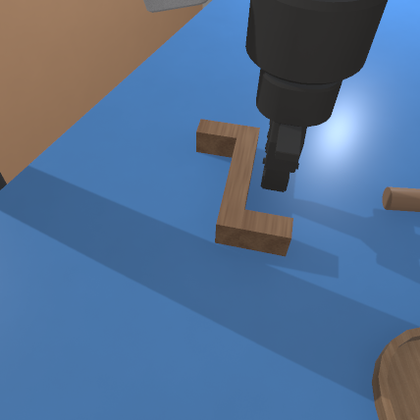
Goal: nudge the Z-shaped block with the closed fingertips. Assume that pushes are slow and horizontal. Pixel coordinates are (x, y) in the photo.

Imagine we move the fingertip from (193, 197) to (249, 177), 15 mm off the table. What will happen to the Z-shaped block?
It slides, and turns counterclockwise by about 15° (seen from above).
